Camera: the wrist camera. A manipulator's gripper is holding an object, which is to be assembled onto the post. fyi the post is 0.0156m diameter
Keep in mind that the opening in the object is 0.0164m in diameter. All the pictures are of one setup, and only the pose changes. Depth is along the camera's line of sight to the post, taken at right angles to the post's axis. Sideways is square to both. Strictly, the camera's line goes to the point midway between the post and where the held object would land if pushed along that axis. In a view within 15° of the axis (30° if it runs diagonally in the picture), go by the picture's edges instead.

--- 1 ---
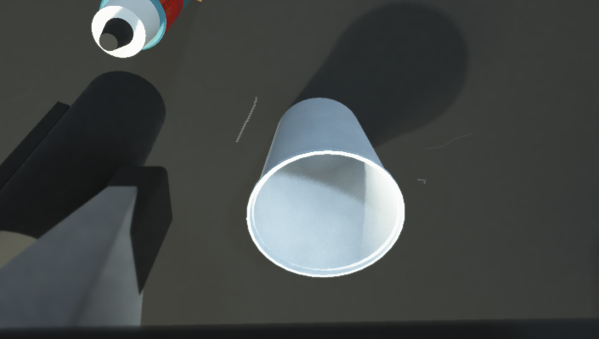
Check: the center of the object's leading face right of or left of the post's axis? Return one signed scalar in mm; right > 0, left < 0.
+7
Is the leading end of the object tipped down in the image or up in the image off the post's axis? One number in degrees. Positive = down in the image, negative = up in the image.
-2
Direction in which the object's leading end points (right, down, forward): [0.00, -0.51, 0.86]
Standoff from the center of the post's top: 15 mm

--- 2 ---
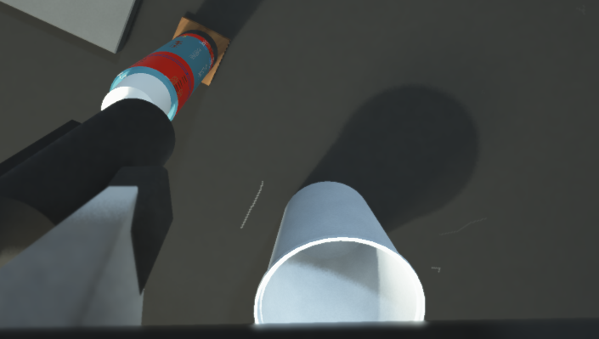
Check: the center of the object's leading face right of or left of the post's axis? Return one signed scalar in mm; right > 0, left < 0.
+4
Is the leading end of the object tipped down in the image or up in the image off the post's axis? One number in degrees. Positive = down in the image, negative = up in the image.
0
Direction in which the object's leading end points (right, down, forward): [0.04, -0.32, 0.95]
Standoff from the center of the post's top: 1 mm

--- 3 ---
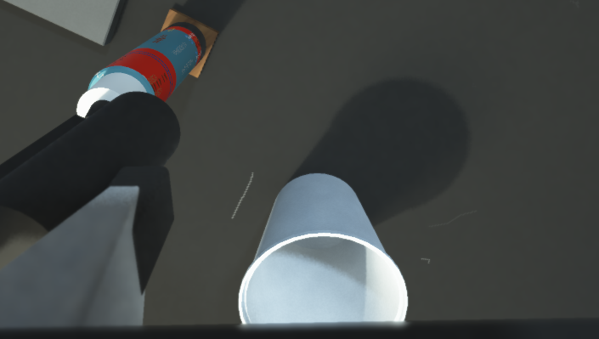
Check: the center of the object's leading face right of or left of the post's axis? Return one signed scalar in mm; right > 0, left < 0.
+13
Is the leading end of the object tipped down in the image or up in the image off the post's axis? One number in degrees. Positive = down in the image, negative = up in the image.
0
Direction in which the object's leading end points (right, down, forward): [0.08, -0.37, 0.93]
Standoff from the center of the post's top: 2 mm

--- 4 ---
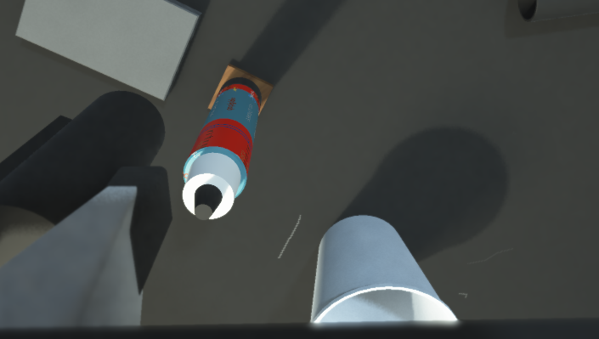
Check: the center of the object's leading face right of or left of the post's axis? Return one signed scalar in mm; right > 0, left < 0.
-26
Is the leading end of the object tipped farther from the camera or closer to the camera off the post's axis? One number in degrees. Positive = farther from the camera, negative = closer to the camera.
0
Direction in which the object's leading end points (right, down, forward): [-0.02, -0.37, 0.93]
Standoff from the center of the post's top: 2 mm

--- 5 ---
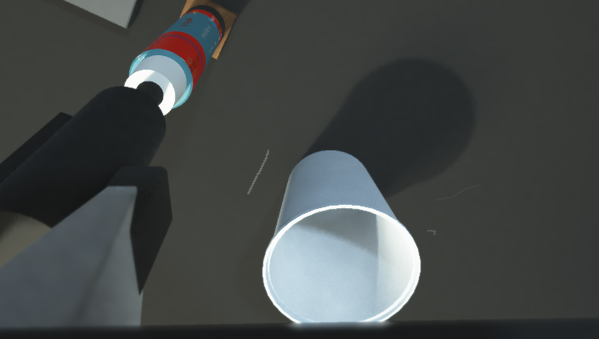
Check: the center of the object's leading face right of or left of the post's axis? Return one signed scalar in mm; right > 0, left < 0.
0
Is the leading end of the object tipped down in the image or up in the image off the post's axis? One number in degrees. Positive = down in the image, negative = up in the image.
0
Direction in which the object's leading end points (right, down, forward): [-0.01, -0.40, 0.91]
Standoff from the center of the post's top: 13 mm

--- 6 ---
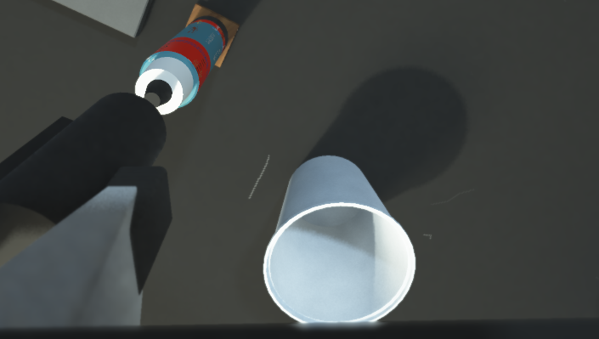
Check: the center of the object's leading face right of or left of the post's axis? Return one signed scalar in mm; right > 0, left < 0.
0
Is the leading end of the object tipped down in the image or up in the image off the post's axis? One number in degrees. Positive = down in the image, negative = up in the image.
0
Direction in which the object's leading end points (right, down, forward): [-0.01, -0.36, 0.93]
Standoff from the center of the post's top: 23 mm

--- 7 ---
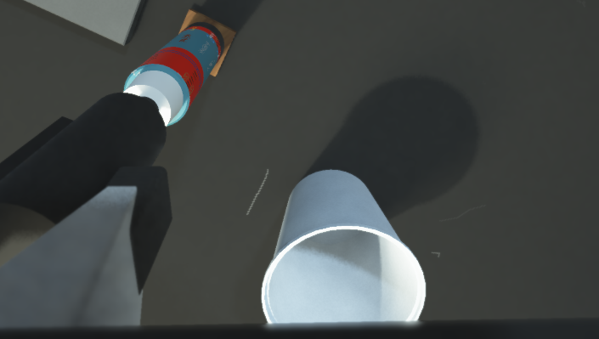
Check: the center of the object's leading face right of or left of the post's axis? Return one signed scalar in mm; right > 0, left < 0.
0
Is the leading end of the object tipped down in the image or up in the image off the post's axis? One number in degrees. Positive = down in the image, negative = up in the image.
0
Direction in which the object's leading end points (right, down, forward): [-0.01, -0.36, 0.93]
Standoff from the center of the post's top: 6 mm

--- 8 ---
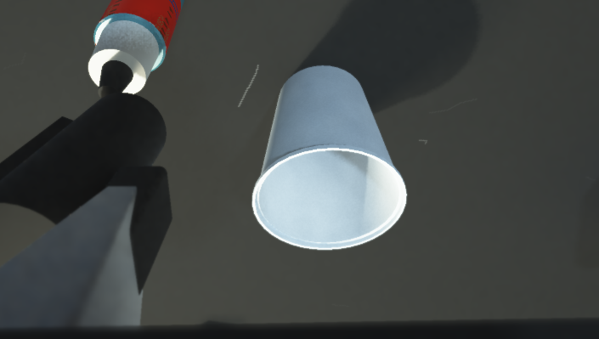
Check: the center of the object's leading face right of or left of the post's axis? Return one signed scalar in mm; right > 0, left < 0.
+7
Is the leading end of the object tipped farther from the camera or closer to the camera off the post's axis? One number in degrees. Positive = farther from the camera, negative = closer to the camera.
+18
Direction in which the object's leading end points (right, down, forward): [-0.01, -0.36, 0.93]
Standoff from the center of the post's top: 6 mm
